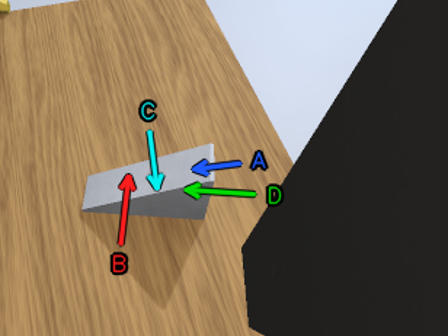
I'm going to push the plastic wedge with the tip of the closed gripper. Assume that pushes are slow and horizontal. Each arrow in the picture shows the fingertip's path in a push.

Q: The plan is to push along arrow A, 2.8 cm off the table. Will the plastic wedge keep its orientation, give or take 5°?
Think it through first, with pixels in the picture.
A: The push goes from [239, 163] to [194, 169].
In the picture, it goes mostly left.
The center of mass is at [162, 187]. Projected to the push's height, it's at [163, 176].
The push's line passes through the center of mass.
Pushing left, through the center of mass, slides it with almost no turn.
Answer: Yes.
